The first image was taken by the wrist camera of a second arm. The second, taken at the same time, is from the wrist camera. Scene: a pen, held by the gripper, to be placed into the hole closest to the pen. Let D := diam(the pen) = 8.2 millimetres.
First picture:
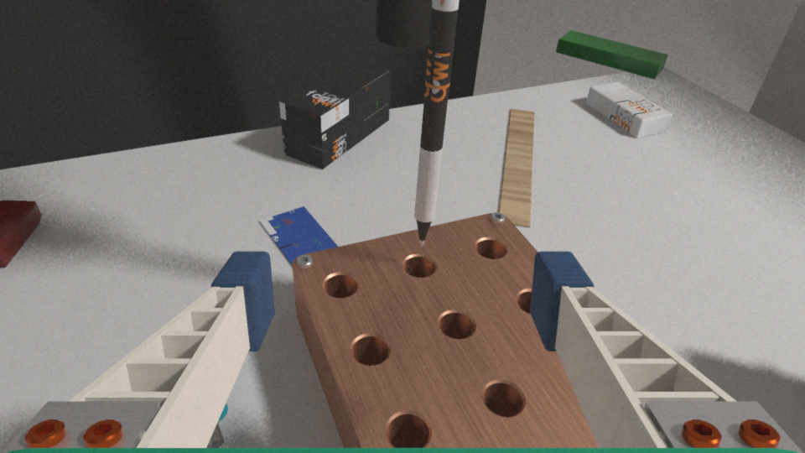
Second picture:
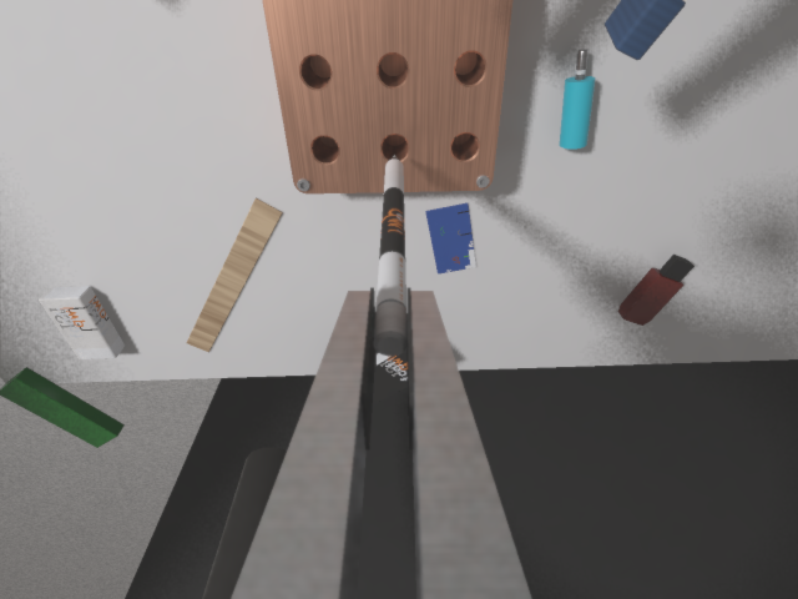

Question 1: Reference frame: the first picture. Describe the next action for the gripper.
It's lined up and straight, so guide it straight in.
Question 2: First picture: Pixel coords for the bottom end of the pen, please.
(421, 246)
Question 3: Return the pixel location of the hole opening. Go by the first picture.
(419, 265)
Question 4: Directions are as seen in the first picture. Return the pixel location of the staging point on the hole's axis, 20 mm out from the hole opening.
(423, 229)
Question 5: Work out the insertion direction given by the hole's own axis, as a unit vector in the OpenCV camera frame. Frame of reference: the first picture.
[-0.05, 0.78, 0.62]
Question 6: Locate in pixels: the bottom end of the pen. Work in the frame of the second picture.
(394, 156)
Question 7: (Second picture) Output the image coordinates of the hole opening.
(394, 148)
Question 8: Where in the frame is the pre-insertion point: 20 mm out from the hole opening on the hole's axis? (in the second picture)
(394, 162)
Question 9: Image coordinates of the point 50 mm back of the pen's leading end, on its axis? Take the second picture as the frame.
(393, 198)
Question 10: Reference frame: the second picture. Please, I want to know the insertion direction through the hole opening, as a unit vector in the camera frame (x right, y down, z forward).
[0.00, -0.60, 0.80]
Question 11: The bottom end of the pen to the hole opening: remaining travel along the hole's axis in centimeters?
1.07 cm
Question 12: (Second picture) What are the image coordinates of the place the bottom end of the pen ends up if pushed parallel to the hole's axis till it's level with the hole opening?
(394, 148)
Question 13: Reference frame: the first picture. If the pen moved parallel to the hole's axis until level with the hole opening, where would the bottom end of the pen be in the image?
(419, 265)
